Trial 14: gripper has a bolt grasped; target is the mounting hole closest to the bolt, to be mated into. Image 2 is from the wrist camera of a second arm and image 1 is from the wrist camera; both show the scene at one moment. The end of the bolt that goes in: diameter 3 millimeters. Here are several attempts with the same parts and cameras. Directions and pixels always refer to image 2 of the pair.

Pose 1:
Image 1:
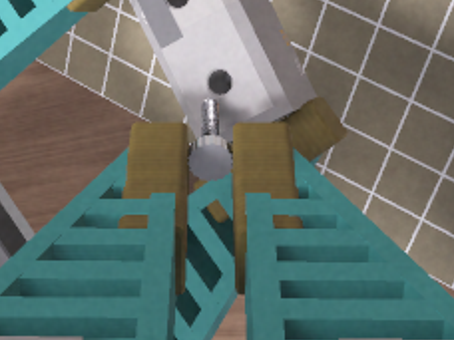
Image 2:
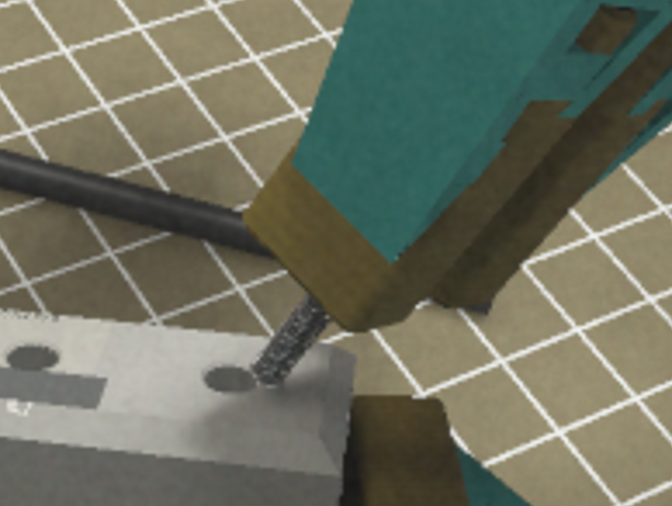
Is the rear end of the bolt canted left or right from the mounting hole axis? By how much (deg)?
31° right
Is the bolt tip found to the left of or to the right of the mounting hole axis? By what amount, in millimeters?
3 mm right
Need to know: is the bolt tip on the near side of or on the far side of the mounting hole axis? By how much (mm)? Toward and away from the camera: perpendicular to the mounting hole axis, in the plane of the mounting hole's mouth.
3 mm to the near side

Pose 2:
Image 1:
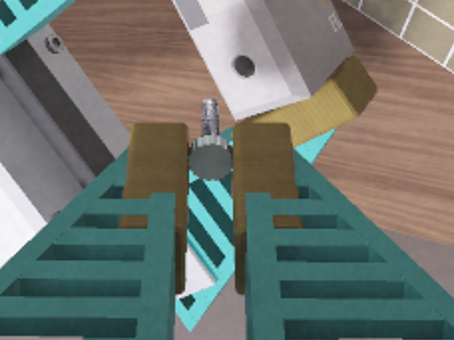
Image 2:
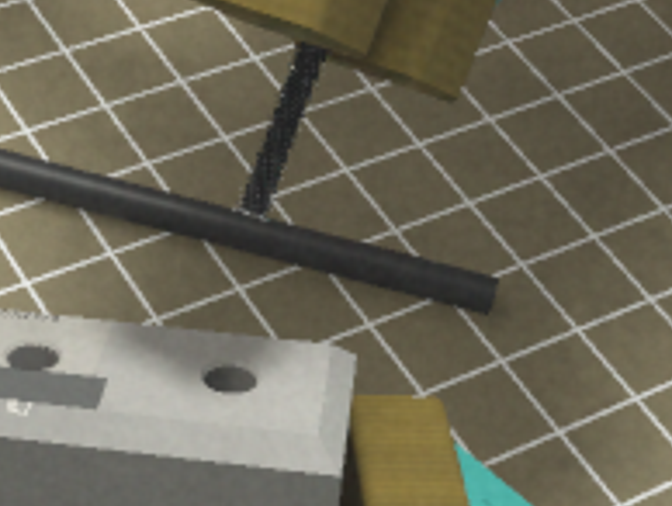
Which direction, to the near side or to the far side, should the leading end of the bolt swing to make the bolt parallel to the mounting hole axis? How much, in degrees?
24° to the far side
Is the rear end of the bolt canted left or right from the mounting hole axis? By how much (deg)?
17° right
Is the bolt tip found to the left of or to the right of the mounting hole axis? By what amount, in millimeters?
1 mm right
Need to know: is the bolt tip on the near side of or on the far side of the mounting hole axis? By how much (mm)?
1 mm to the far side

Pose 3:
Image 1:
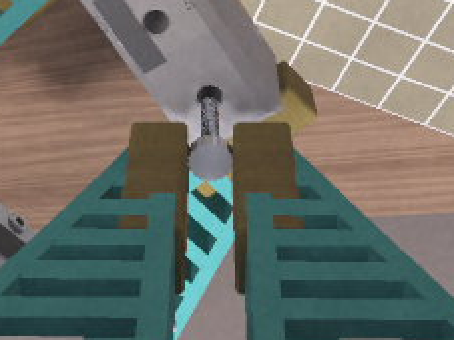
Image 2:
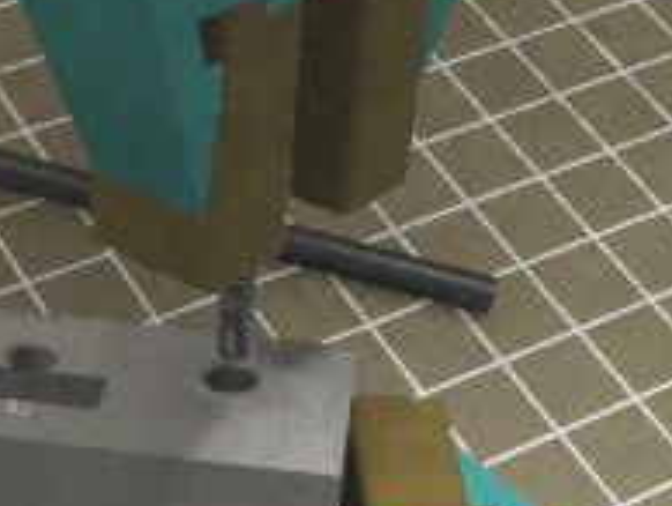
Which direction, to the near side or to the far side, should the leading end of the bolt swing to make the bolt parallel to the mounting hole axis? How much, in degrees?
0°
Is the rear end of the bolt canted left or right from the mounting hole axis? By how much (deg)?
0°
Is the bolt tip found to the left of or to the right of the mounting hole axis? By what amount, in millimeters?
0 mm
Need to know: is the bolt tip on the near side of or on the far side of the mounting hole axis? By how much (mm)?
0 mm

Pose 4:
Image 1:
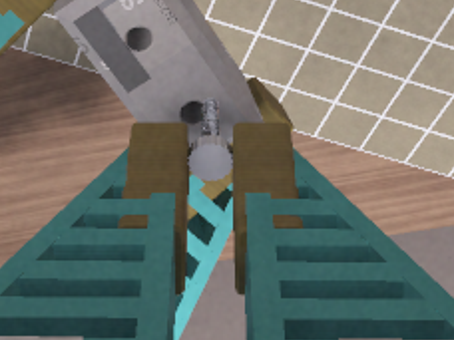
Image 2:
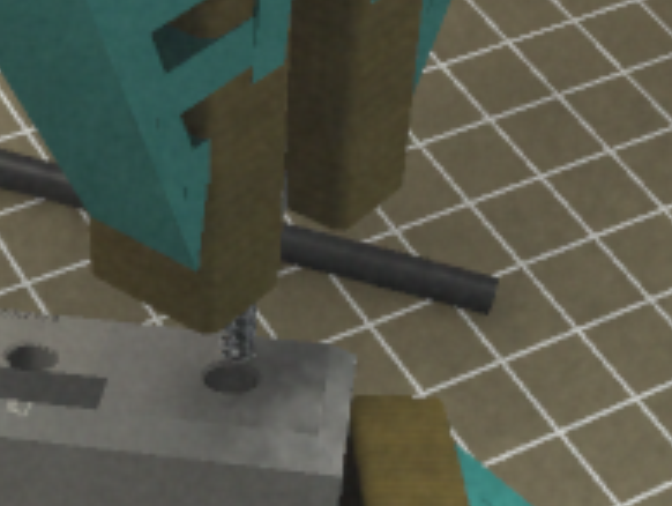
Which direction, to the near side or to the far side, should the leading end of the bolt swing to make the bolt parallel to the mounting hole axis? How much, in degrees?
9° to the near side
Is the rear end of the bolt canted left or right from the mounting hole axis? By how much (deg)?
2° left
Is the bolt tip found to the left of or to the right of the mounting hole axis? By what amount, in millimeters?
0 mm
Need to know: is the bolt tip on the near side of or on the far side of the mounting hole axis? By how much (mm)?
3 mm to the far side

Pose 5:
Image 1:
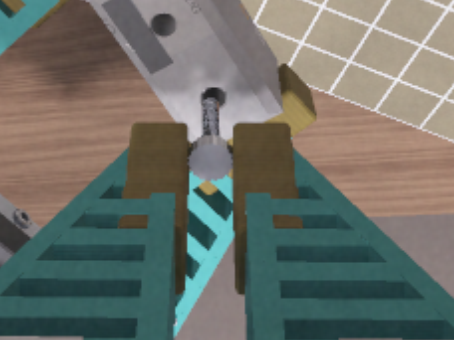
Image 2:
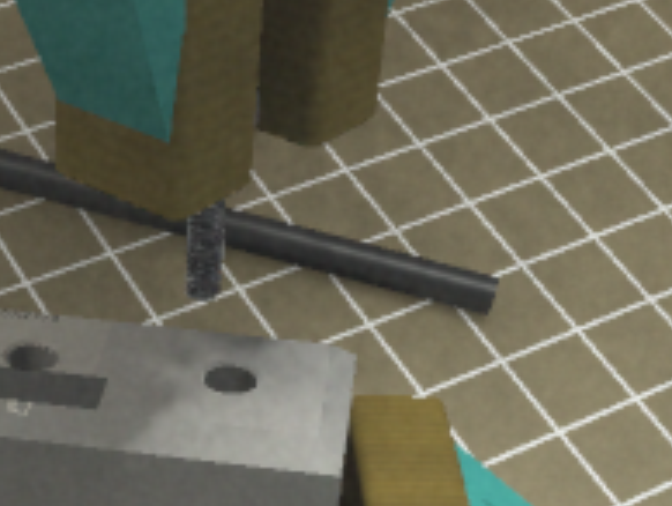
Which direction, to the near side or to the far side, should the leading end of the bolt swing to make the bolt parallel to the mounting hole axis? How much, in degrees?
0°
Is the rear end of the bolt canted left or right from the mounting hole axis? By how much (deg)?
0°
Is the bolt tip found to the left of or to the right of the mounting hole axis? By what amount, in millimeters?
3 mm left
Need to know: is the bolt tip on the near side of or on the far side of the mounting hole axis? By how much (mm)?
1 mm to the far side

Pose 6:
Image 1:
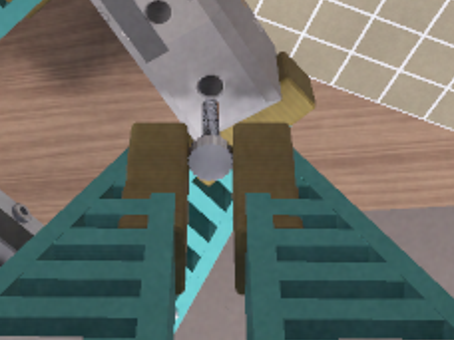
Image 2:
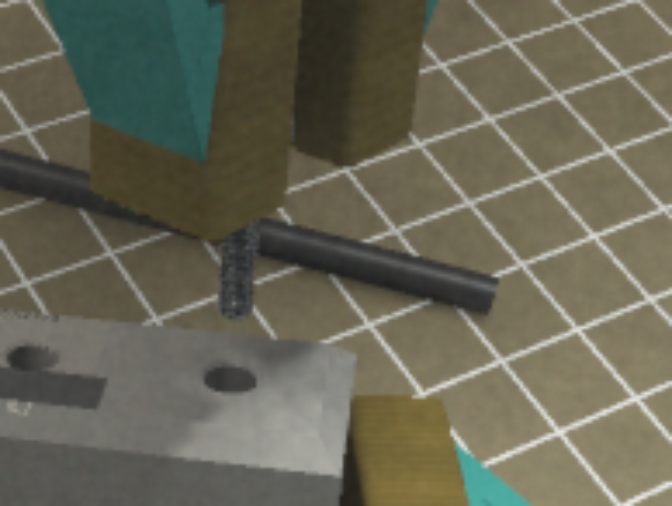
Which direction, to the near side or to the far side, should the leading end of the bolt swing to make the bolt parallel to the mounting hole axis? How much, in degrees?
0°
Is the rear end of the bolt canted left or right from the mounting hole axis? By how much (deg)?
0°
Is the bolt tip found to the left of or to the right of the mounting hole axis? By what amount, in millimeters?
0 mm
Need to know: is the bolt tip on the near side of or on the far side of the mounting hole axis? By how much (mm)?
0 mm
